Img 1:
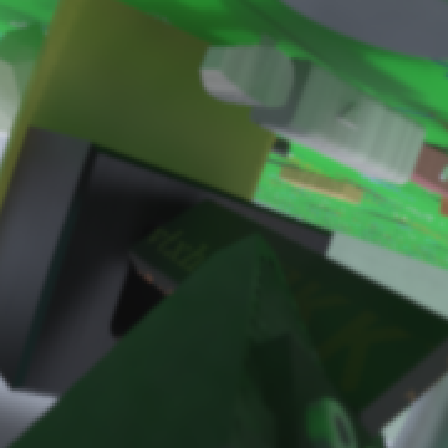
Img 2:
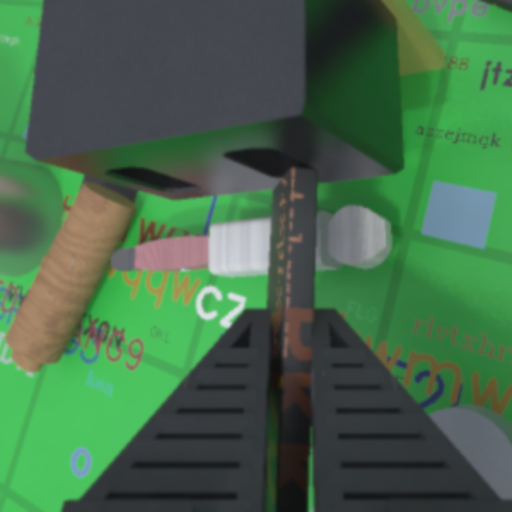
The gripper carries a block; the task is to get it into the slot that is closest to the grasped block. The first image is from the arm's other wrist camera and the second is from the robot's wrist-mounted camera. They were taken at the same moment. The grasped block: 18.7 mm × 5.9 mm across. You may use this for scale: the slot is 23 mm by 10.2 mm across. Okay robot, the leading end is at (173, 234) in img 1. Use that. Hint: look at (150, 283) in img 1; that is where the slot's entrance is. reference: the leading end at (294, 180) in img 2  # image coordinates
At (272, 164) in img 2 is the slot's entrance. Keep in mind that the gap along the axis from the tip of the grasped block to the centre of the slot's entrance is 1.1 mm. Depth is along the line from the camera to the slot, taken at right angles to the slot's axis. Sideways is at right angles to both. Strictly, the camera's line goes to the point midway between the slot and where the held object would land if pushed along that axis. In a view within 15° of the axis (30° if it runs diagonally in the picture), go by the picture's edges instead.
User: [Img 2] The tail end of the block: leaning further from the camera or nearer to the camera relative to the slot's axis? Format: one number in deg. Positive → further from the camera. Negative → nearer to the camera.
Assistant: -3
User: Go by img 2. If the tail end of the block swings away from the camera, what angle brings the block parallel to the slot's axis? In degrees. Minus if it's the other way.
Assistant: +3
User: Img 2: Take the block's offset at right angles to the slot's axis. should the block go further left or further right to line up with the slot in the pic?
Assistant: further left
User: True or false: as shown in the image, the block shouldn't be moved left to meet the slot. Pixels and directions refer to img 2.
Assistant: False
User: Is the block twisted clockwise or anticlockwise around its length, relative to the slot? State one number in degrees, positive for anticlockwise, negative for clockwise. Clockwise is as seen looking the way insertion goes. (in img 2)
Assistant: -41
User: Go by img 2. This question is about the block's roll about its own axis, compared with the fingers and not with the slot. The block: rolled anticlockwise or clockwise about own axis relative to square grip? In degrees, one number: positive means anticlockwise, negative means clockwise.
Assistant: -13
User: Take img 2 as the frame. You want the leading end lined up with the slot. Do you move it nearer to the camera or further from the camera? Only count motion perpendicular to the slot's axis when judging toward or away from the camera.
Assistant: nearer
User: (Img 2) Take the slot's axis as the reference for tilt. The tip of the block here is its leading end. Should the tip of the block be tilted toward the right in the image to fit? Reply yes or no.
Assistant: no
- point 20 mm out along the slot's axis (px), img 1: (206, 316)
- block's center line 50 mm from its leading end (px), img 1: (347, 340)
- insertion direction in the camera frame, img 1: [-0.55, -0.28, 0.79]
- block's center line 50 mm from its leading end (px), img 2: (283, 436)
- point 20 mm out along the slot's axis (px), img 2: (272, 265)
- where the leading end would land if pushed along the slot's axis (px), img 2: (294, 175)
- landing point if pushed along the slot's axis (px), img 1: (170, 233)
